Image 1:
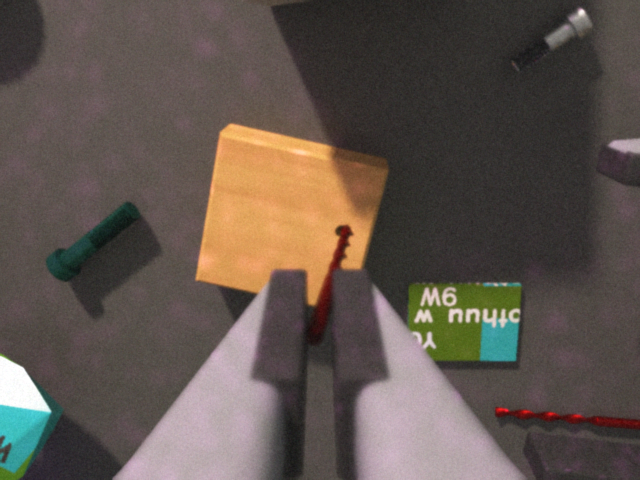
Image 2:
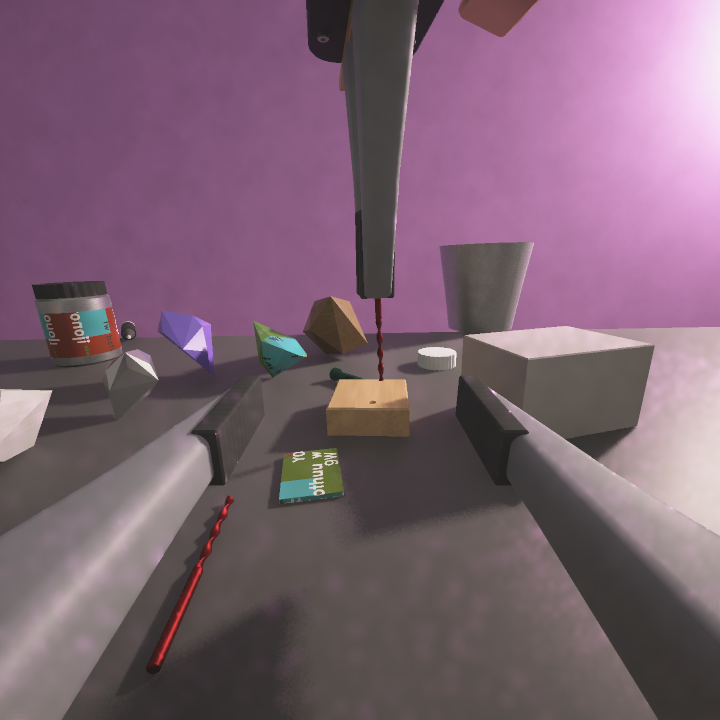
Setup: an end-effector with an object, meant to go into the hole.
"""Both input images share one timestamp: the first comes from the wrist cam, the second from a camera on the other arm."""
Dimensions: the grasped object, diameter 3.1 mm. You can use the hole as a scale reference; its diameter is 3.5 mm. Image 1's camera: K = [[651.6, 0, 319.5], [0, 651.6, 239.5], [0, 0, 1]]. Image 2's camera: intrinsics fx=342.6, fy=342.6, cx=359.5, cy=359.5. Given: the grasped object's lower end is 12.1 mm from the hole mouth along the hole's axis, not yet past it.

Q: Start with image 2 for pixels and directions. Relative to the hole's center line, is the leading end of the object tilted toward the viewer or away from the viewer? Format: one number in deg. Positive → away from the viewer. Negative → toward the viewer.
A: -5

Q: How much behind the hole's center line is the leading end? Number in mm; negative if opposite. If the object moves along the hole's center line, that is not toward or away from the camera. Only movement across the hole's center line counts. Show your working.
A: Image 2: leading end at [381, 380], hole at [372, 402]
Image 1: leading end at [348, 229], hole at [342, 232]
Let g be the gap along the axis, d the offset away from image 2's camera, and s the offset to the right in image 2
s ≈ 4.7 mm
In image 2 it looks 10.7 mm out along the axis: 0.92 g + 0.4 d - 0.01 s = 10.7
In image 1 it looks 1.5 mm across the axis (right is positive): -0.99 d + 0.13 s = 1.5
Solving: g = 12.1 mm, d = -0.9 mm
Final answer: -0.9

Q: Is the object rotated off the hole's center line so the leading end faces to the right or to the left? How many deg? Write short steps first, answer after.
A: Leading end at [381, 380]
30 mm back along its center line: [378, 320]
If it were straight, that would be at [380, 321]
The difference has a component of 1.7 px to the left
At about 2.09 px/mm, that's 1.7 / 2.09 = 0.8 mm
Its tail end leans asin(0.8 / 30) = 2° that way, so its leading end points to the right
Final answer: Right, 2 deg

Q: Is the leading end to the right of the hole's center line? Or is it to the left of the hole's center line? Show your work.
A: Leading end at [381, 380], hole at [372, 402]
Gap along the axis ≈ 12.1 mm
Pushed straight in, it lands at [381, 402]
Its miss has a component of 9.2 px to the right
Scale that way ≈ 1.95 px/mm
Offset = 9.2 / 1.95 = 4.7 mm
Final answer: Right

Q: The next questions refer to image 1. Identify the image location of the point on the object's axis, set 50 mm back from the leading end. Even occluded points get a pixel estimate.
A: [318, 322]

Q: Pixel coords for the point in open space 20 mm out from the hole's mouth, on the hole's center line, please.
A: [340, 258]

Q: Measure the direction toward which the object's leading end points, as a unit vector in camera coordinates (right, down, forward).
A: [0.14, -0.33, 0.93]

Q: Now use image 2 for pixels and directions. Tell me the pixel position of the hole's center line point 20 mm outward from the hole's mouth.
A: [371, 365]

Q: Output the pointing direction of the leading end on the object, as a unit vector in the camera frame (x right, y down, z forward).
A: [0.05, 0.98, 0.19]

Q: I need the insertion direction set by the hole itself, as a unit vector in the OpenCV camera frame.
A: [0.03, 0.96, 0.28]

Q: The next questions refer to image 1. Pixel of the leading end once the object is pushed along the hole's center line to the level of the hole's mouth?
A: [348, 215]

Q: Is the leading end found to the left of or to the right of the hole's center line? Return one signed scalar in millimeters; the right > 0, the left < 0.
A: 1.5

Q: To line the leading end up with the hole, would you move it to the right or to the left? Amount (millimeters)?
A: Left, 1.5 mm

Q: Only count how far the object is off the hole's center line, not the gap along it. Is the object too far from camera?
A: No
